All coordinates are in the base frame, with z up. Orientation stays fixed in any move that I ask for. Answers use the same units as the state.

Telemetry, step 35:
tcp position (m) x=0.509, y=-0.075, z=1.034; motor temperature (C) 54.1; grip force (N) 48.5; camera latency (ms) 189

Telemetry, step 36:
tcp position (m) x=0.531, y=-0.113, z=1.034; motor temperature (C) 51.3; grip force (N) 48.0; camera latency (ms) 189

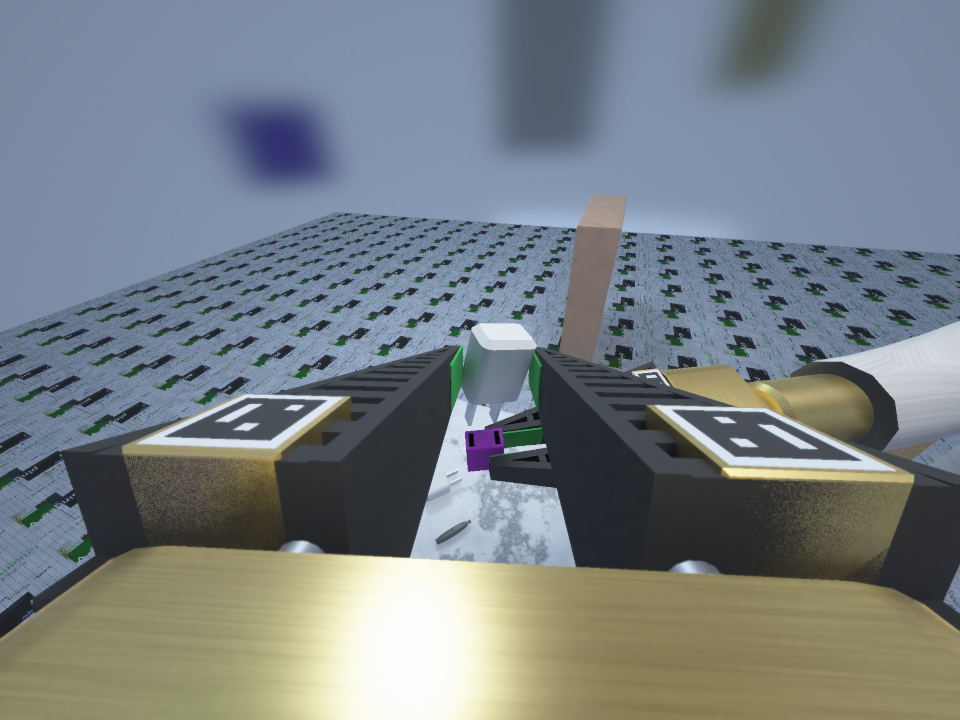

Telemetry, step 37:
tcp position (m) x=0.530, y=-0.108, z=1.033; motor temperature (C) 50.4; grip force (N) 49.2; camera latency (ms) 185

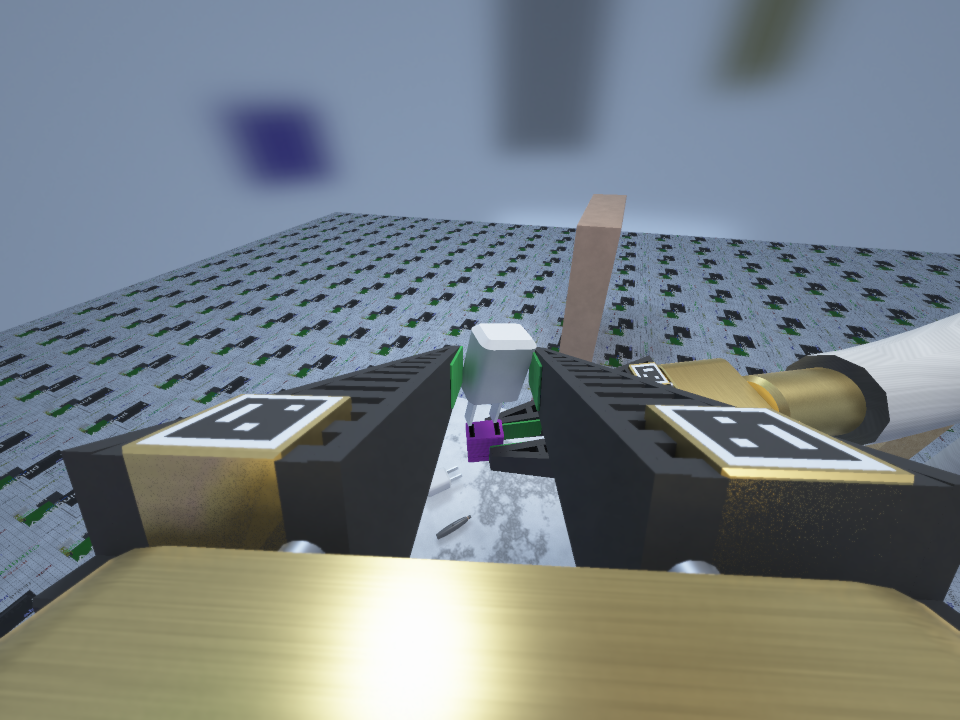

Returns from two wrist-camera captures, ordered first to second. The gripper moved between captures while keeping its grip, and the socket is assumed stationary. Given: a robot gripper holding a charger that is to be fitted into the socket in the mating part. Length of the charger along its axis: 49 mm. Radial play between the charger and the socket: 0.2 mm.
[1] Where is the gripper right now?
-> x=0.530, y=-0.108, z=1.033
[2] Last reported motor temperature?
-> 50.4 C
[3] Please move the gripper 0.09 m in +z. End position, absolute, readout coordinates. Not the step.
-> x=0.530, y=-0.108, z=1.123
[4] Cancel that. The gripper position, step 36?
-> x=0.531, y=-0.113, z=1.034
